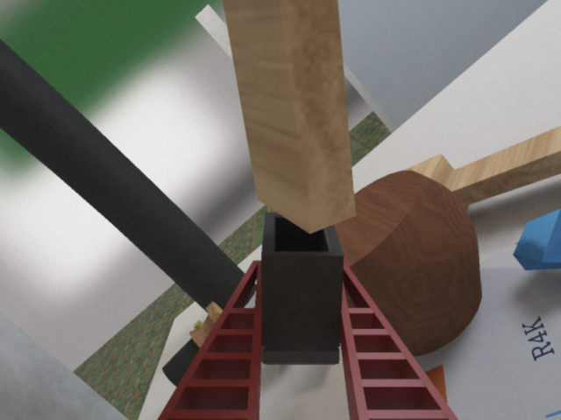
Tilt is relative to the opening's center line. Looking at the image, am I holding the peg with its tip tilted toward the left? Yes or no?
No
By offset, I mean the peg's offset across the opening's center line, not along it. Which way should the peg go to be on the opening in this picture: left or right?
left
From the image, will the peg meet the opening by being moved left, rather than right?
Yes
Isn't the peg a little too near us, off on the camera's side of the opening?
Yes
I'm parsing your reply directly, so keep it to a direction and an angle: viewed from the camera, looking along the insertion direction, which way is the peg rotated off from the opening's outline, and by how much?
counterclockwise 28.4°
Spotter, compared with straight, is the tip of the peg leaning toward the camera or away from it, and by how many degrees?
Away from the camera, 7.1°
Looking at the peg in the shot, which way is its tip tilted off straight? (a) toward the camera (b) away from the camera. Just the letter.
b
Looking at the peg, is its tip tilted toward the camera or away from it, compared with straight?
away
